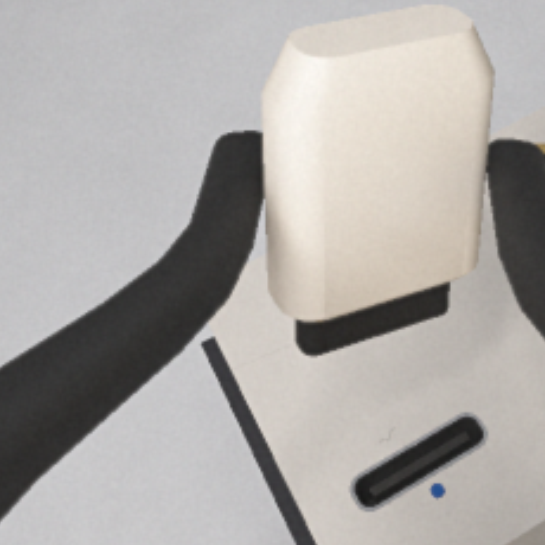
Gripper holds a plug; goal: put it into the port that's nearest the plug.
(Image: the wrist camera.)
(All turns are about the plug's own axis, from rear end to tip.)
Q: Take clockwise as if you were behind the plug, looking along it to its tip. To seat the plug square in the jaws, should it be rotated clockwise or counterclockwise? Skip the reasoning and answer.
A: Clockwise
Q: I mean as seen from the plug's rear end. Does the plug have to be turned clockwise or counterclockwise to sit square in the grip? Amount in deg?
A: Clockwise, 28.2 degrees
